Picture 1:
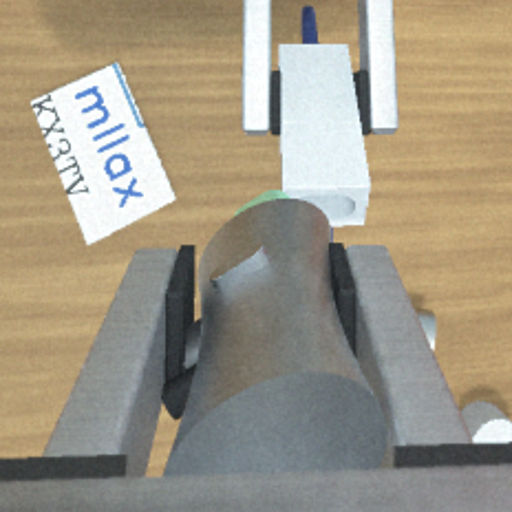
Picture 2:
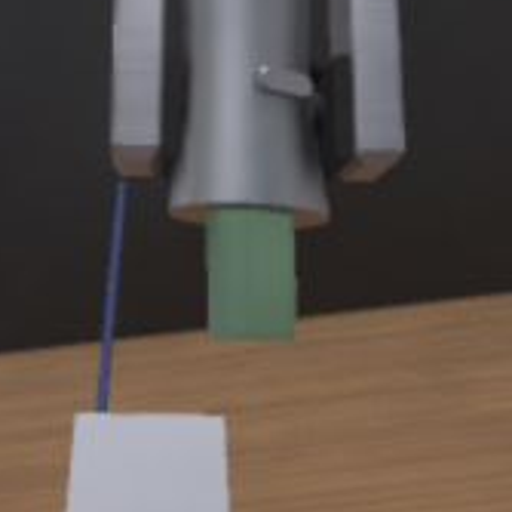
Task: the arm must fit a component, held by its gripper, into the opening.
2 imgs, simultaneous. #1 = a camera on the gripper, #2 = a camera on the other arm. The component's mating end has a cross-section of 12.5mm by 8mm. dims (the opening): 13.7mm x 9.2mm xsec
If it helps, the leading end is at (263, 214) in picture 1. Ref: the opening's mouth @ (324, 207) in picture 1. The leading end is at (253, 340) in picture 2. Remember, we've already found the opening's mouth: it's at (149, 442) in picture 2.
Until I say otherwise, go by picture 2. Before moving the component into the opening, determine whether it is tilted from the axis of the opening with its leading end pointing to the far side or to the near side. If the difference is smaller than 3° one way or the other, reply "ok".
far side

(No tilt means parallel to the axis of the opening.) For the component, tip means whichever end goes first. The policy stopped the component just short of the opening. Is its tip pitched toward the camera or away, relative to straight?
Its tip is pitched away from the camera.

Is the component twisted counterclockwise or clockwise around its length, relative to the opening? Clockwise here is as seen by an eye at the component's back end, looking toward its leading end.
counterclockwise

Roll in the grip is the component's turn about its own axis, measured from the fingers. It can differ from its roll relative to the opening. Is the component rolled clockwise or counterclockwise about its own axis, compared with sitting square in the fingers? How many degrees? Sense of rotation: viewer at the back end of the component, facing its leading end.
counterclockwise, 31°

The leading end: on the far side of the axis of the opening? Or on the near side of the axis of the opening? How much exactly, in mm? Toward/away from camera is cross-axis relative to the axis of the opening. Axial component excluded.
near side, 10.0 mm

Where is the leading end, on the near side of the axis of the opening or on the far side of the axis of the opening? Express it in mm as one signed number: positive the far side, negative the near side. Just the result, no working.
-10.0
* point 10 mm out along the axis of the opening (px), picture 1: (328, 250)
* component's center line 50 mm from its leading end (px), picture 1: (270, 391)
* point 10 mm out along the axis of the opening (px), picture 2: (150, 378)
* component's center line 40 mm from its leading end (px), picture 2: (247, 58)
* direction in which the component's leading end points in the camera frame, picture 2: [0.00, 0.97, -0.26]
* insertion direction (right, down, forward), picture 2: [0.00, 0.66, -0.75]
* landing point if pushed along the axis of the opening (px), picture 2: (258, 398)
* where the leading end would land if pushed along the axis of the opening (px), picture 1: (263, 177)

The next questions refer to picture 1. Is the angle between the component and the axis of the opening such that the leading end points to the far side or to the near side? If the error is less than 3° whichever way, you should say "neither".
far side

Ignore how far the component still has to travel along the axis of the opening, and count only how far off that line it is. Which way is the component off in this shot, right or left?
It's off to the left.

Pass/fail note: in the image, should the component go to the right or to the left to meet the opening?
To the right
